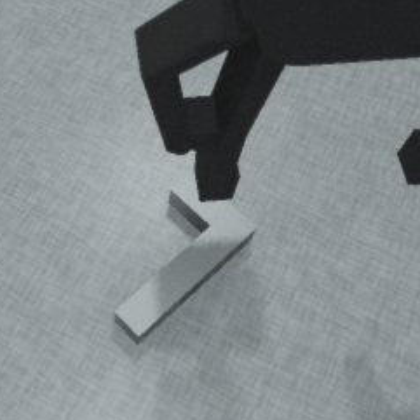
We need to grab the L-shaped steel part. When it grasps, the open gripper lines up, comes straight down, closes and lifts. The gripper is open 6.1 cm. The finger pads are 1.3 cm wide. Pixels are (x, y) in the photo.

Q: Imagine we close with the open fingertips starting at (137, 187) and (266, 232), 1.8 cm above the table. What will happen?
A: The fingers miss it, and close on air.
